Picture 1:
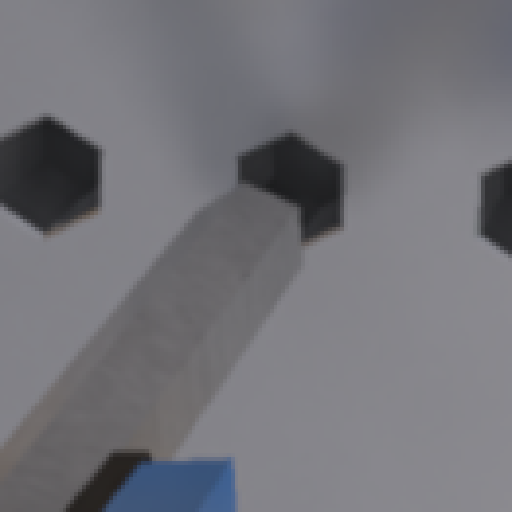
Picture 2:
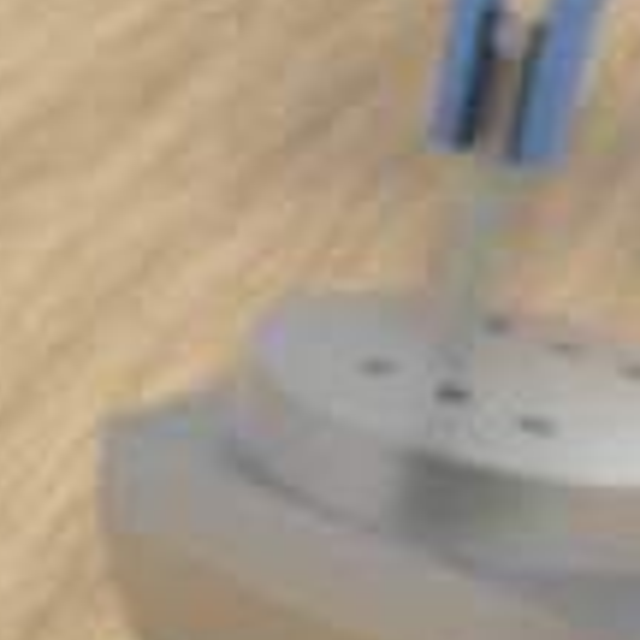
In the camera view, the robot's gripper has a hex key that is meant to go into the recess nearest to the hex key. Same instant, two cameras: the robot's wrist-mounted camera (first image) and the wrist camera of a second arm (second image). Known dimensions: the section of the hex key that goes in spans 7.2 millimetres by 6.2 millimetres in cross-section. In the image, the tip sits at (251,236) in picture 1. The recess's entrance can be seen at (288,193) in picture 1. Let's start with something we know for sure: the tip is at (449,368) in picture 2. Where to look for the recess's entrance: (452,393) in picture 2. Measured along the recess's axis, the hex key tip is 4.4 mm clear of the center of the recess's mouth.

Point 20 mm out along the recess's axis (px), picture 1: (188,310)
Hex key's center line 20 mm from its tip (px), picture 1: (150,370)
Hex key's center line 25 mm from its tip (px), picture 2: (480,223)
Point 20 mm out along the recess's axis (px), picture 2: (476,278)
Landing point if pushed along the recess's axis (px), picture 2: (443,393)
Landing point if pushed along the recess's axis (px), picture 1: (271,212)
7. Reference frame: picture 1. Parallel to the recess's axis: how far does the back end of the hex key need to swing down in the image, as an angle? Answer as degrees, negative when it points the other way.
-1
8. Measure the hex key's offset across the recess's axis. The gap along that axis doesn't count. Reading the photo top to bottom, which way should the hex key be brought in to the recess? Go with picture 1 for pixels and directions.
Toward the top
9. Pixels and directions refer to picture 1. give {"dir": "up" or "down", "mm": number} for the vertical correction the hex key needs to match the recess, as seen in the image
{"dir": "up", "mm": 1.2}
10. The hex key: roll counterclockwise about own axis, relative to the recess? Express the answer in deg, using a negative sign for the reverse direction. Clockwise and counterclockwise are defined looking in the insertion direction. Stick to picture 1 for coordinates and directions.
7
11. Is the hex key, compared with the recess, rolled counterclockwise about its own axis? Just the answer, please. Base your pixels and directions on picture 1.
Yes
